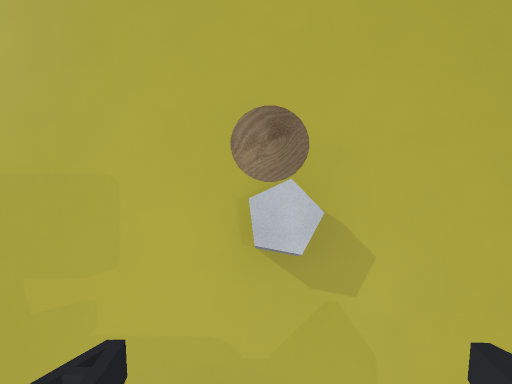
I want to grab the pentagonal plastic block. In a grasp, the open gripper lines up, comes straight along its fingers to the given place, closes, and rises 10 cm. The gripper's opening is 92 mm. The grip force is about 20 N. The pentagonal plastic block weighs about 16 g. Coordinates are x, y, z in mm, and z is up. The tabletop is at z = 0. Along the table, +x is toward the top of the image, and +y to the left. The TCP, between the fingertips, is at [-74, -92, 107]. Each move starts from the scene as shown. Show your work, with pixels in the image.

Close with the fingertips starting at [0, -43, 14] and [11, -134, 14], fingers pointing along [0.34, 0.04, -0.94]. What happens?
Open fingertips: [178, 164] and [370, 140]
Their height above the table: 14 mm
Way in: clear.
Between the pads: nothing. They close 6 mm to the side of it.
Answer: The fingers miss it, and close on air.

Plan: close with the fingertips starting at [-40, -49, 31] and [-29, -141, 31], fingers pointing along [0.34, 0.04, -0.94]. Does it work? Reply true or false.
Open fingertips: [185, 247] and [397, 220]
Their height above the table: 31 mm
Way in: clear.
Between the pads: nothing. They close 6 mm short of it.
Answer: false
